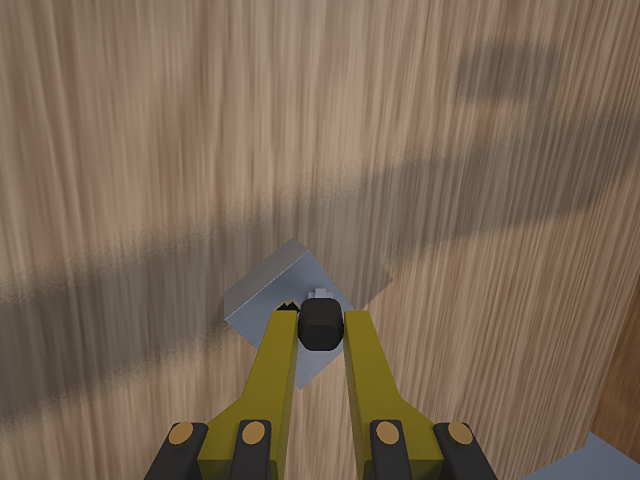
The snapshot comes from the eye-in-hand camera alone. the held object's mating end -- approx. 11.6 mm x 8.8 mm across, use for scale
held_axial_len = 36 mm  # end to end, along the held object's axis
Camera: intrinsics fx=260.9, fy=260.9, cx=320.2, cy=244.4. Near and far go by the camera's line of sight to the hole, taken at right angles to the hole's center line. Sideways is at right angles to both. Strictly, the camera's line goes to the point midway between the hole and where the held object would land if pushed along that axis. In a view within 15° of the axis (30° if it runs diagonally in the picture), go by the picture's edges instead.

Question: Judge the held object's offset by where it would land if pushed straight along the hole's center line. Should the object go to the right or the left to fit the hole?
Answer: It should go to the left.
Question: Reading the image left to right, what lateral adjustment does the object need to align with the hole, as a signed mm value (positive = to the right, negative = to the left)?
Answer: -17.5 mm
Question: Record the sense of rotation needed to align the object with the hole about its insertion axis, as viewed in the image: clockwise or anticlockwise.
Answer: anticlockwise
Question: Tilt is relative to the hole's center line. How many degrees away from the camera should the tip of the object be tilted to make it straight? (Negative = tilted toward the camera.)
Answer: -12°
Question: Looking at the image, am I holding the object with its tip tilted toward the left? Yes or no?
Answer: No
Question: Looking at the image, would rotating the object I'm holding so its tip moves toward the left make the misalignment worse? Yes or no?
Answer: No
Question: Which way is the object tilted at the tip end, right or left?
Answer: Right
